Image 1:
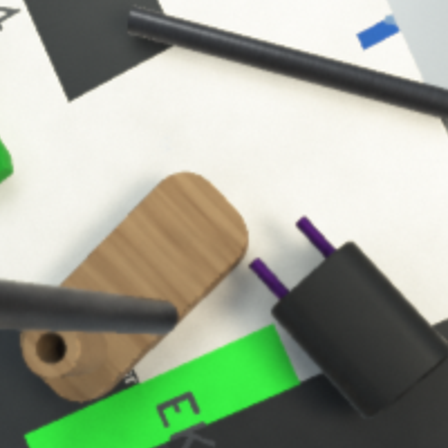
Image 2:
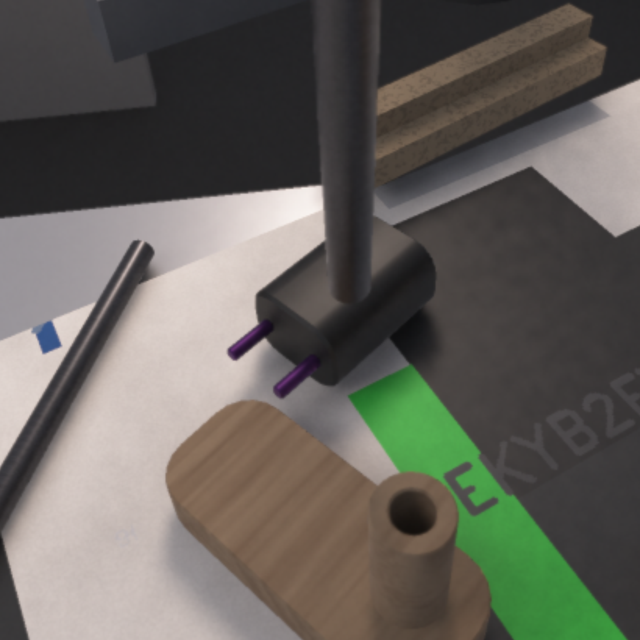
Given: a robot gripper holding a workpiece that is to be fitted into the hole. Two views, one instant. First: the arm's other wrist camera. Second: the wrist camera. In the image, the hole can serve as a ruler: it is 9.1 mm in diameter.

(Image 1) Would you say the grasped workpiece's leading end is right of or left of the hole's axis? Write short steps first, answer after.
Tip at (162, 317), hole at (50, 348)
Gap along the axis ≈ 24.9 mm
Pushed straight in, it lands at (176, 320)
Its miss has a component of 126.6 px right
Scale that way ≈ 3.45 px/mm
Offset = 126.6 / 3.45 = 36.7 mm
Answer: Right
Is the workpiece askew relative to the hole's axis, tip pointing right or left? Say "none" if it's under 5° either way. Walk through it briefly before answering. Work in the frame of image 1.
Tip at (162, 317)
50 mm back along its center line: (62, 309)
If it were straight, that would be at (119, 308)
The difference has a component of 59.1 px left
At about 5.04 px/mm, that's 59.1 / 5.04 = 11.7 mm
Its tail end leans asin(11.7 / 50) = 14° that way, so its tip points right
Answer: Right
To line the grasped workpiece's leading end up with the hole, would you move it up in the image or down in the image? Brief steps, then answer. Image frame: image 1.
Tip at (162, 317), hole at (50, 348)
Gap along the axis ≈ 24.9 mm
Pushed straight in, it lands at (176, 320)
Its miss has a component of 27.9 px up in the image
Scale that way ≈ 3.54 px/mm
Offset = 27.9 / 3.54 = 7.9 mm
Answer: Down
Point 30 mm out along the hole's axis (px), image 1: (15, 349)
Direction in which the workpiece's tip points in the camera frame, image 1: [0.43, -0.05, 0.90]
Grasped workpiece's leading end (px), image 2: (349, 284)
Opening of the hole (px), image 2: (413, 511)
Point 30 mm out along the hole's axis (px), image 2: (417, 425)
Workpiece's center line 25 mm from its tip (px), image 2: (348, 216)
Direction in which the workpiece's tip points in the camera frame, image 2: [0.04, 0.53, 0.85]
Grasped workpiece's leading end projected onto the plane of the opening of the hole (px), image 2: (352, 359)
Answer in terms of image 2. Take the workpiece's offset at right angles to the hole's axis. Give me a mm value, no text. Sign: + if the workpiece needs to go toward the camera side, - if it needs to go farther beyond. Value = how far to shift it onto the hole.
35.5
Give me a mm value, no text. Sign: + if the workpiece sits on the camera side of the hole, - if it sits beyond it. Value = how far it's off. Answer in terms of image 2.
-35.5
